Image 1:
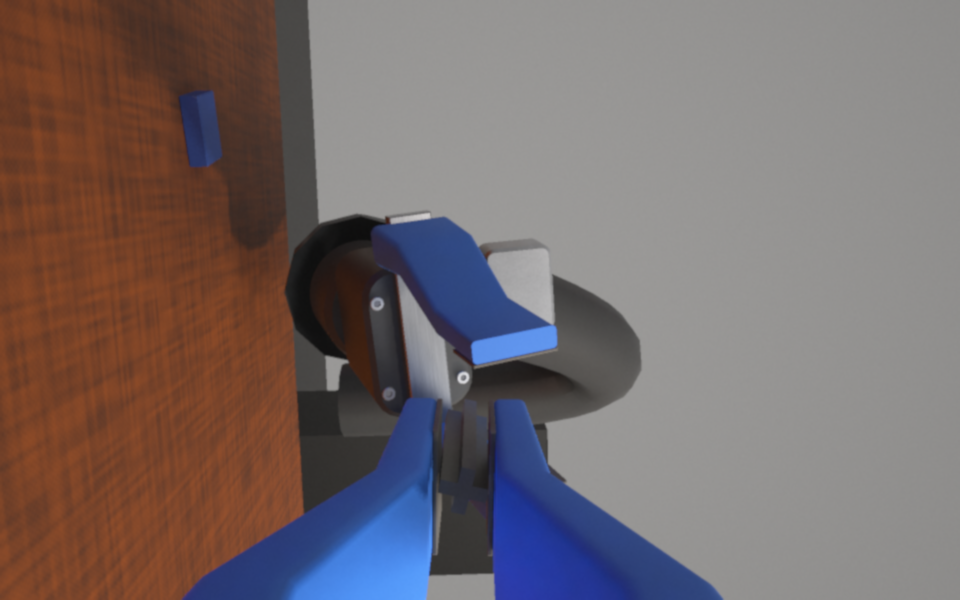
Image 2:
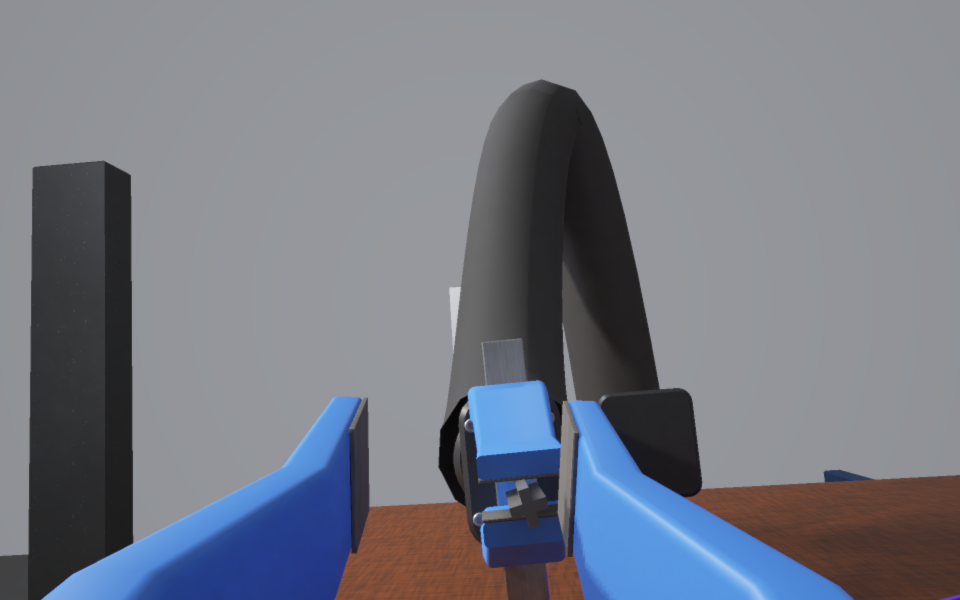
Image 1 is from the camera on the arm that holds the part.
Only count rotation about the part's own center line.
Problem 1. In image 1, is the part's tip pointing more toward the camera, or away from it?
away
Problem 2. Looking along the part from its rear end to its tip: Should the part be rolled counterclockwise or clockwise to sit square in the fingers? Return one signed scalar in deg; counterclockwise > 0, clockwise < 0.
12
